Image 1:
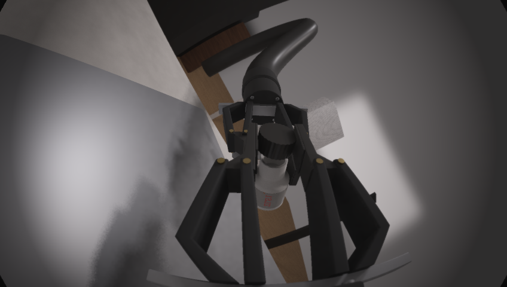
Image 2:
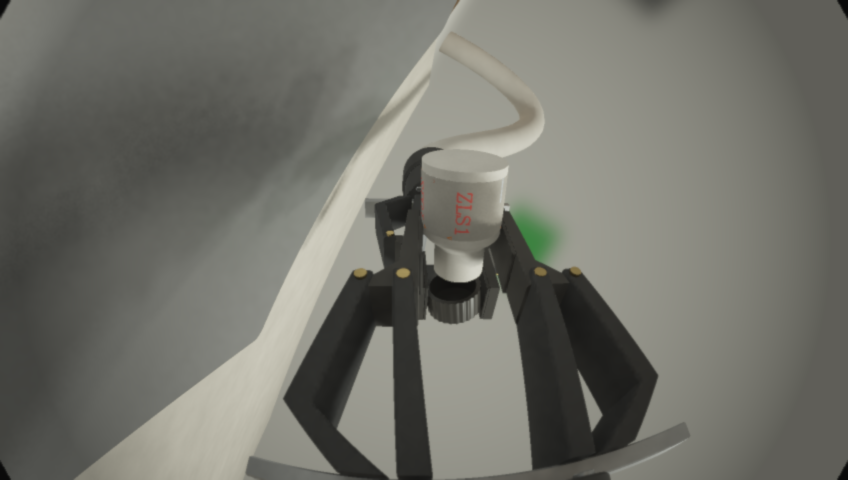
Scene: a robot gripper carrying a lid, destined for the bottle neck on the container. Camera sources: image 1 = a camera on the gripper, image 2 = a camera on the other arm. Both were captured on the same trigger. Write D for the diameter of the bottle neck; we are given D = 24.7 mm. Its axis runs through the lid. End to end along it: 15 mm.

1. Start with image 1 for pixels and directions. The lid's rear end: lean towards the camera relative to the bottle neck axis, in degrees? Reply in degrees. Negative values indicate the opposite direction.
-1.6
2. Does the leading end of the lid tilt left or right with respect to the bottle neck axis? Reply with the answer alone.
Left
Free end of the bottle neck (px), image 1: x=274, y=158
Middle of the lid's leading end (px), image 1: x=274, y=147
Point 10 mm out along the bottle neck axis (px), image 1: x=275, y=149
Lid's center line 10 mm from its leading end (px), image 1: x=276, y=137
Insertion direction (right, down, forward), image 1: [-0.06, 0.80, 0.60]
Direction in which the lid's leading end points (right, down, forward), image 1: [-0.17, 0.79, 0.59]
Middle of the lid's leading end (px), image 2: x=452, y=285
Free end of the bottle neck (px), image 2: x=457, y=267
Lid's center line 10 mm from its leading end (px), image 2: x=453, y=298
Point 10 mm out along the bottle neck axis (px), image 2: x=456, y=282
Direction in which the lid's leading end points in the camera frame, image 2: [-0.11, -0.85, -0.51]
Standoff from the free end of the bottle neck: 12.3 mm
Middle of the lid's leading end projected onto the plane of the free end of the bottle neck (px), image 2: x=454, y=266
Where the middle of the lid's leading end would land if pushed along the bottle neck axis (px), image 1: x=272, y=158
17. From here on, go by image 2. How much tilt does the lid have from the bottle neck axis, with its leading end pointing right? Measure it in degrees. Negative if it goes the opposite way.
-6.5
